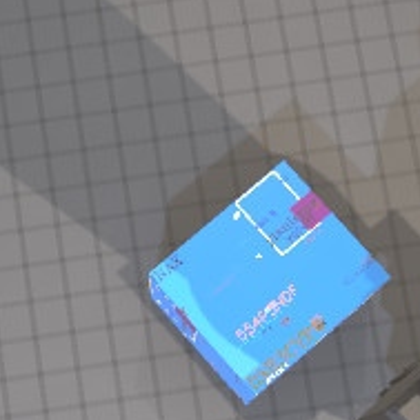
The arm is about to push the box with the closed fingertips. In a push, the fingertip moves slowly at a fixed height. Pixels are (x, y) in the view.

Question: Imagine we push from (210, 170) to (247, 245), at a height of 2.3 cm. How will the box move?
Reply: It slides along with almost no turn.
